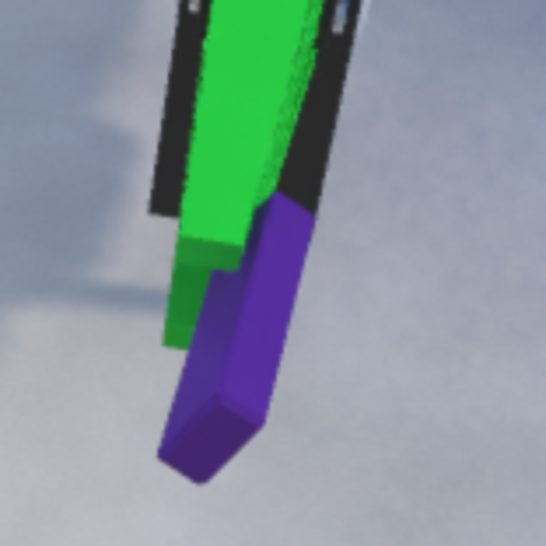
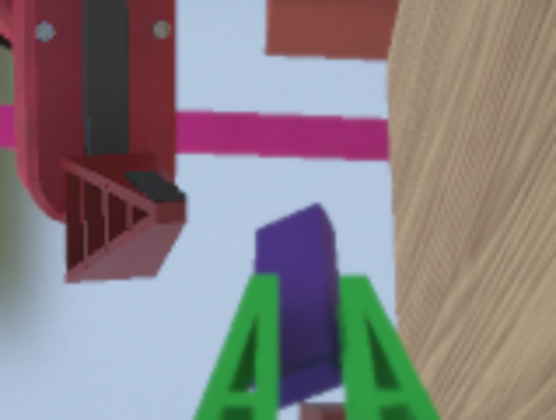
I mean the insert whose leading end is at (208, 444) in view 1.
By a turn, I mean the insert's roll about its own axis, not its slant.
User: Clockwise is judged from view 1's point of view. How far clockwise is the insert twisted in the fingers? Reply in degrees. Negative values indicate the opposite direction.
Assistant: 26.9

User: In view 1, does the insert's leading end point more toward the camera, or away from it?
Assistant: toward

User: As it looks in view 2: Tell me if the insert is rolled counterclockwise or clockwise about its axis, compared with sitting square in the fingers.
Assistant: counterclockwise

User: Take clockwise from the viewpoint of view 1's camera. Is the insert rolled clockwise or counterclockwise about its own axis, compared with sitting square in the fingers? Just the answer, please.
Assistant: clockwise
